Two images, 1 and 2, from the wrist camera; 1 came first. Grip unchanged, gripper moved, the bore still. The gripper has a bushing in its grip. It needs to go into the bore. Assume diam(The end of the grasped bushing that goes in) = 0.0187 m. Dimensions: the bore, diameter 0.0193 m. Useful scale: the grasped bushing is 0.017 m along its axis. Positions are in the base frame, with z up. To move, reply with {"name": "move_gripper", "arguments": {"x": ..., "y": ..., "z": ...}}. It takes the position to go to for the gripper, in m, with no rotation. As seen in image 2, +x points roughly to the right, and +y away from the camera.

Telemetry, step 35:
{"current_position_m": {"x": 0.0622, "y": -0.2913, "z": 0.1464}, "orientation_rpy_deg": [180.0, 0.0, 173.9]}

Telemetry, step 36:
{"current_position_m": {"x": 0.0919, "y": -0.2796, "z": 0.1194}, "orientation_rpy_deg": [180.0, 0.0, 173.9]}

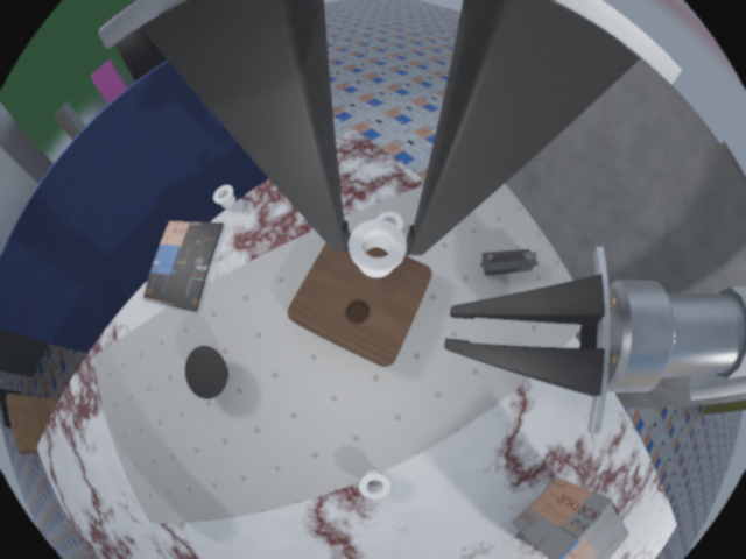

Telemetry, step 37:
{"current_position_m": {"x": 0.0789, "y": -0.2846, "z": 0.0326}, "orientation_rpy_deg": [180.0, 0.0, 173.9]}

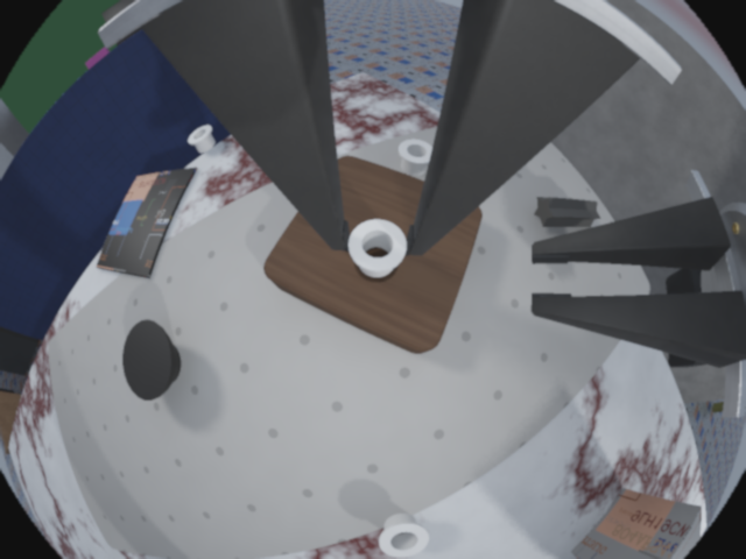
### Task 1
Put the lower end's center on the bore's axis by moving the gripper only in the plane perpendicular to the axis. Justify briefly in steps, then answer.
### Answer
Now at {"x": 0.0789, "y": -0.2846, "z": 0.0326}
Move by {"x": 0.0000, "y": -0.0001, "z": 0.0000}
x: 0.0789 + 0.0000 = 0.0789
y: -0.2846 - 0.0001 = -0.2847
z: 0.0326 + 0.0000 = 0.0326
Final answer: {"name": "move_gripper", "arguments": {"x": 0.0789, "y": -0.2847, "z": 0.0326}}
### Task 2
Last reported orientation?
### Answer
[180.0, 0.0, 173.9]
